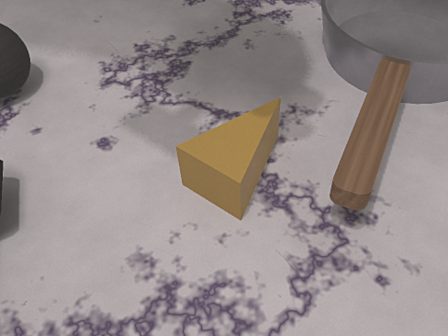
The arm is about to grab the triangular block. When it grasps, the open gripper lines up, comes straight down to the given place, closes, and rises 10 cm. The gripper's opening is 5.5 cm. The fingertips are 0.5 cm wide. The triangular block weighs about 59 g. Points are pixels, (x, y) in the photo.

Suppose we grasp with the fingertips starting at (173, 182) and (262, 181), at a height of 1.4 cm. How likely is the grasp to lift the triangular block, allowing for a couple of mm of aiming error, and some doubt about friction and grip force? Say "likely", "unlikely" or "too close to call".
too close to call
